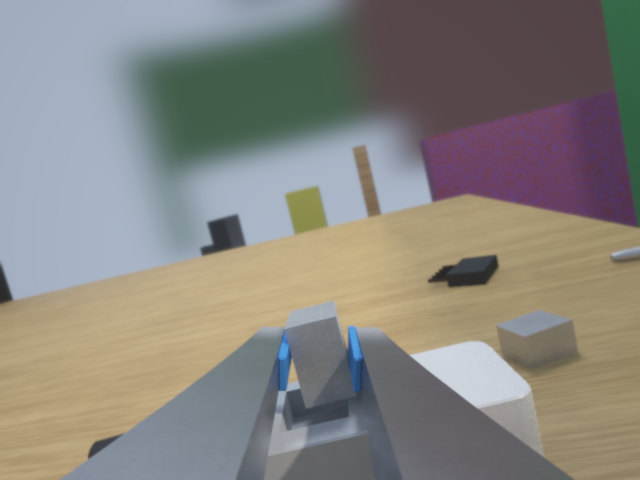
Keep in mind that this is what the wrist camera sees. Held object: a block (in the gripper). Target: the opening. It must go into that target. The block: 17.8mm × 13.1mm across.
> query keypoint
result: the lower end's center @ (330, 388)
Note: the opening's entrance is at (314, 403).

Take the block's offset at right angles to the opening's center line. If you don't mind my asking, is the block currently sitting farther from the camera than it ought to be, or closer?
farther

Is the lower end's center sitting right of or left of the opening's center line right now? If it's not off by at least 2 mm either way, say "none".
Right

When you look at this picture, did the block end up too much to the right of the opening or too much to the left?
right

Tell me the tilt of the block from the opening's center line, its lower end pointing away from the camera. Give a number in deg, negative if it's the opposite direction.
-2

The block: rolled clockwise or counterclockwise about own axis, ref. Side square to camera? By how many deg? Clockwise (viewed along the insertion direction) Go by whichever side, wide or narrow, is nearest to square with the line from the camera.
5° clockwise

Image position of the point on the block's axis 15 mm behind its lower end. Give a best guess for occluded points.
(317, 335)

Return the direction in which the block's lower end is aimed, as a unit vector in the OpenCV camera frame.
[0.25, 0.97, 0.07]

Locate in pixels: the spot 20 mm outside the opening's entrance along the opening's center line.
(296, 331)

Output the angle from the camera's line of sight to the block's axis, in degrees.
68

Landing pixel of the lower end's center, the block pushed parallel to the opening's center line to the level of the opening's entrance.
(332, 394)

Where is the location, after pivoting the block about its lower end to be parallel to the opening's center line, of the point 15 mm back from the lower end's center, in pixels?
(317, 336)
